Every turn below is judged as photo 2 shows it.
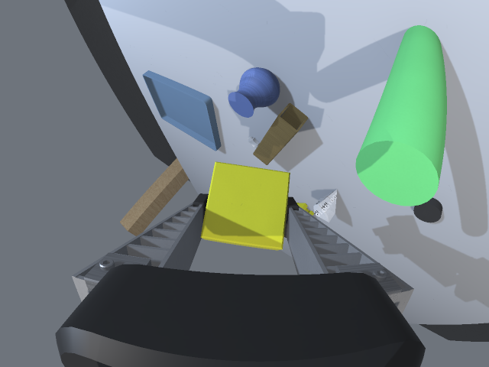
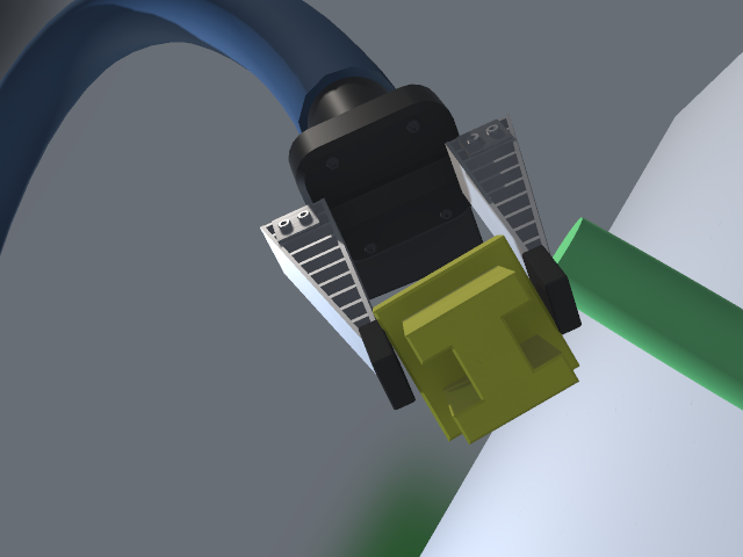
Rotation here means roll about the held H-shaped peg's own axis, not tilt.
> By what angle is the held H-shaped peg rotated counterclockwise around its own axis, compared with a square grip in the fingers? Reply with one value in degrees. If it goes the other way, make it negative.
+6

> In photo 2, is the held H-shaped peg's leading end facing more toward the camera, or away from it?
Toward
